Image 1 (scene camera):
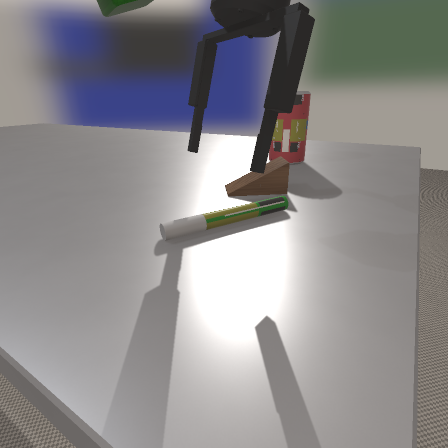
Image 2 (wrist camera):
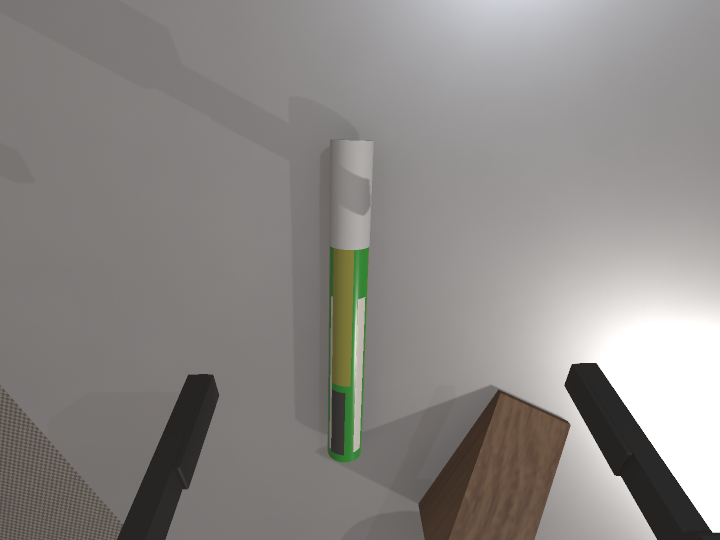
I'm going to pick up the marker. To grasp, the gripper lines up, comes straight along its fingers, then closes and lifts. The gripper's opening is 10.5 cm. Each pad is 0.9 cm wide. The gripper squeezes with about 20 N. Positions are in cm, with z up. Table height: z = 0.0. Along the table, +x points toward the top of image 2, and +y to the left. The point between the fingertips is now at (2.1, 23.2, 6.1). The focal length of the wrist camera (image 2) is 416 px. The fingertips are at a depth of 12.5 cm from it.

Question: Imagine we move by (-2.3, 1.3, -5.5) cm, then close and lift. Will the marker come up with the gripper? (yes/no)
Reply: yes
